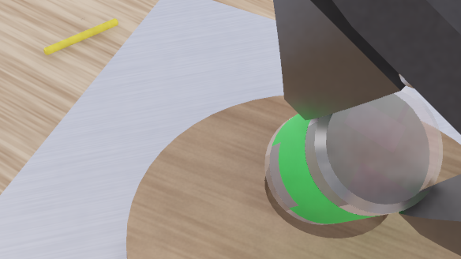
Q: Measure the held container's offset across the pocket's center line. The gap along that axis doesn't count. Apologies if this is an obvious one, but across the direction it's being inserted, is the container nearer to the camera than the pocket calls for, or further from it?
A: nearer
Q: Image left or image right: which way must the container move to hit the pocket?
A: Image right
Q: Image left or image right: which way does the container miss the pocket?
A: Image left
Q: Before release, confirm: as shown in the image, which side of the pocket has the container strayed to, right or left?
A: Left
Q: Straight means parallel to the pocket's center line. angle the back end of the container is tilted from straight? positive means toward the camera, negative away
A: +30°
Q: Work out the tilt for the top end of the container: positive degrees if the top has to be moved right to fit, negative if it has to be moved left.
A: -18°
